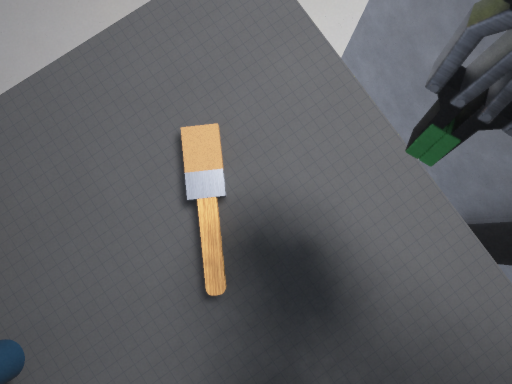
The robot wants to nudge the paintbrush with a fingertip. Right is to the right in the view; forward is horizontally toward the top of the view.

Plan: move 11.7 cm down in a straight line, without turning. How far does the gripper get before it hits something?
All the way
